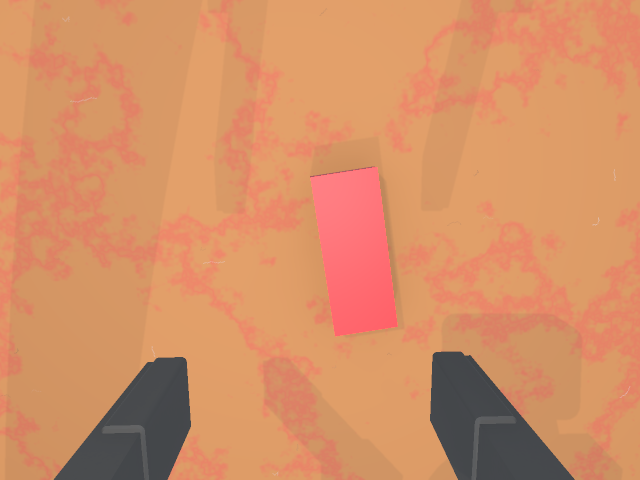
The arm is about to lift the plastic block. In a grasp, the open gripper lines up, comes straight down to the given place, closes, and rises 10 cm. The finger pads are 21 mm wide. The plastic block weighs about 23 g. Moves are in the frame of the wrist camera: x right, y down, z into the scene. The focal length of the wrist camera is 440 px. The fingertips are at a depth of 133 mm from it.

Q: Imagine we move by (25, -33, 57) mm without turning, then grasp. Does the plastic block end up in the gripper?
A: Yes

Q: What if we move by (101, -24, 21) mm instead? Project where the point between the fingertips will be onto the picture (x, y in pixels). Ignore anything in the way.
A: (601, 302)

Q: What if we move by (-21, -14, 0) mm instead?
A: (241, 343)

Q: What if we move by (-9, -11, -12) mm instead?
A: (277, 365)

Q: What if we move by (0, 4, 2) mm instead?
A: (311, 399)
